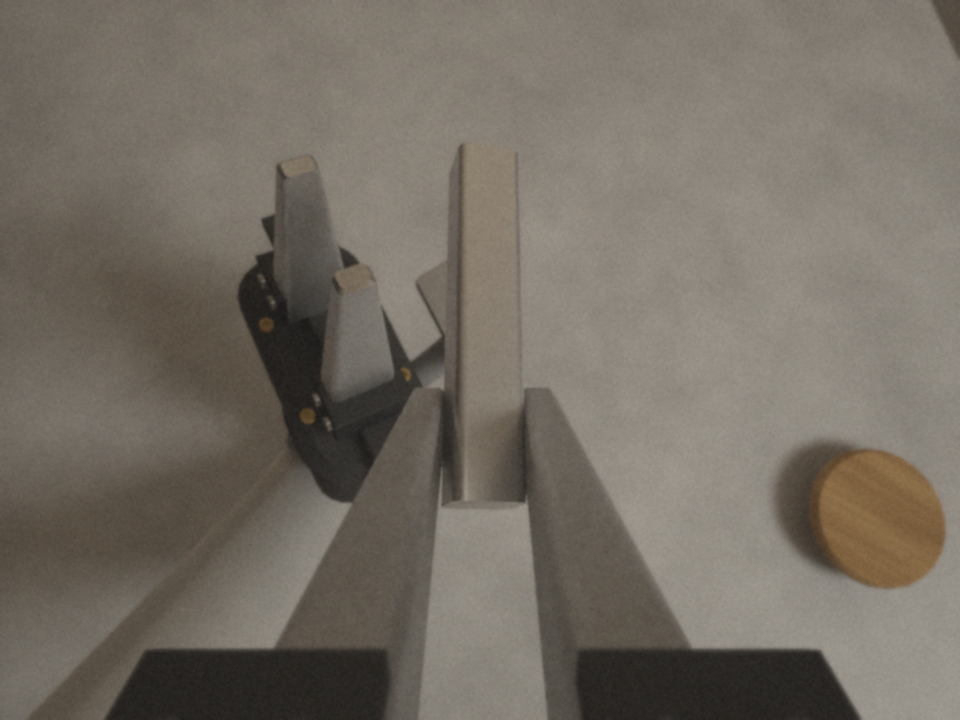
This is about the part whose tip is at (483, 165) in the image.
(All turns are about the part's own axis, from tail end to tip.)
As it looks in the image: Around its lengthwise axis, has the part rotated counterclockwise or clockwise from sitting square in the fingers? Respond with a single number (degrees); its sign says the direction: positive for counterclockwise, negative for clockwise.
-15
